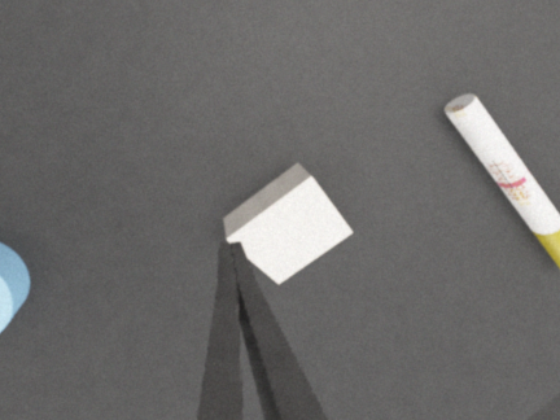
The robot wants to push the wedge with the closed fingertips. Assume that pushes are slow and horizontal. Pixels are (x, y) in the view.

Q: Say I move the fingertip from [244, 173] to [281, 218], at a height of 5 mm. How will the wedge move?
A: It slides along with almost no turn.
